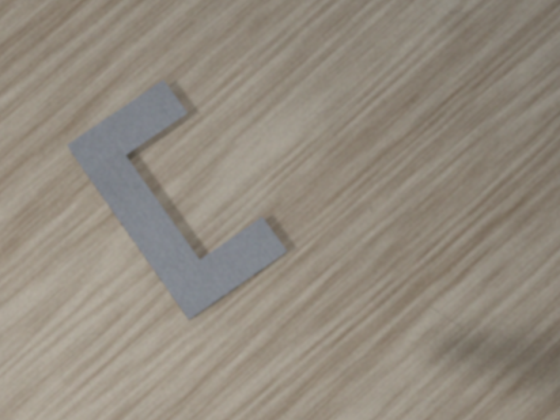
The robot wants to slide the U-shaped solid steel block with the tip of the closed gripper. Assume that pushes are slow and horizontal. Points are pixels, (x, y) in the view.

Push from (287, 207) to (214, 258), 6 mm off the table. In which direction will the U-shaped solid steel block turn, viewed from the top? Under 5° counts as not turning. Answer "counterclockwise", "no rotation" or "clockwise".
clockwise
